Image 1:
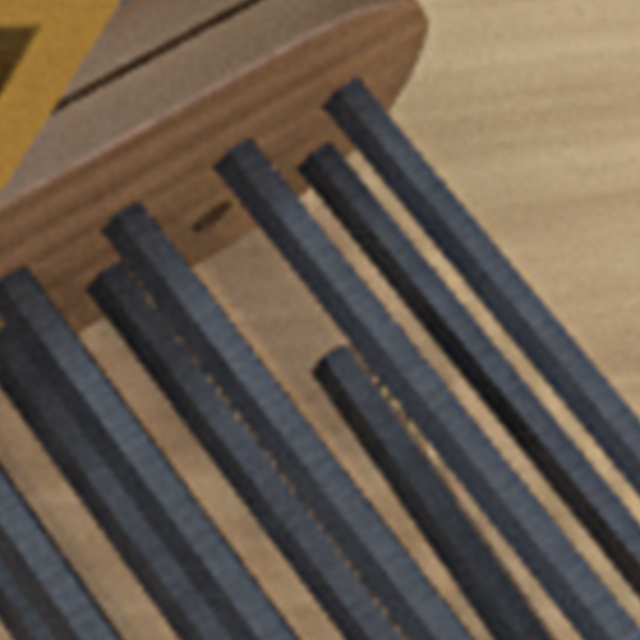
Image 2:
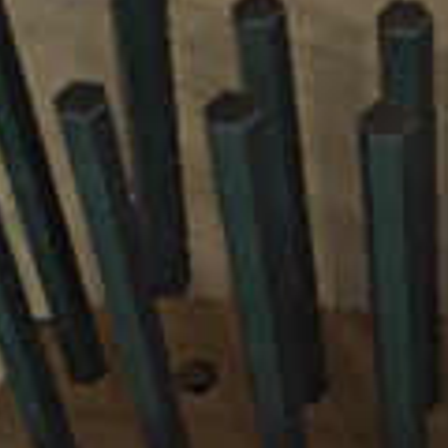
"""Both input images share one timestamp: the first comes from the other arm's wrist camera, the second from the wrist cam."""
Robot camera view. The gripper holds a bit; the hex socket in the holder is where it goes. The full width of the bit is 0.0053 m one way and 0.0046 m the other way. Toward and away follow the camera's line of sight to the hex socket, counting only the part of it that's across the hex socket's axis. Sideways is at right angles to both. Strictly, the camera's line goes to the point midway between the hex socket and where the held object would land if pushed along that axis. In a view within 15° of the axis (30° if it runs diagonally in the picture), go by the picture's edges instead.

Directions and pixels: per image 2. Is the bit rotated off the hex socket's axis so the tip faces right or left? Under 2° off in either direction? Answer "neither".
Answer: Left
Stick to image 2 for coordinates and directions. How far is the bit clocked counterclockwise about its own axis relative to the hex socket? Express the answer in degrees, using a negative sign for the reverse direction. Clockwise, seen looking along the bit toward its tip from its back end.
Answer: 5
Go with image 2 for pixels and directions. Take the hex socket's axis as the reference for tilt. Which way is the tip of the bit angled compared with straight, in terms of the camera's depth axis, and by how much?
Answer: Away from the camera, 5°
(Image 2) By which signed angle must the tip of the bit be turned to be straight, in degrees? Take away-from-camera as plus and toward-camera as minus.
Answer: -5°
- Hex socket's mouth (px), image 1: [212, 216]
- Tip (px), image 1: [330, 358]
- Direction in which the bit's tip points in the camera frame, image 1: [-0.46, -0.78, 0.42]
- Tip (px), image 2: [168, 280]
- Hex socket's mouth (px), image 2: [196, 377]
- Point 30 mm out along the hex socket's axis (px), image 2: [162, 219]
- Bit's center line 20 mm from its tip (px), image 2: [157, 173]
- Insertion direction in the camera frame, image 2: [0.04, 0.69, 0.72]
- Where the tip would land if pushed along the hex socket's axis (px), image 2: [189, 376]
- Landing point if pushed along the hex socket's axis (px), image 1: [218, 213]
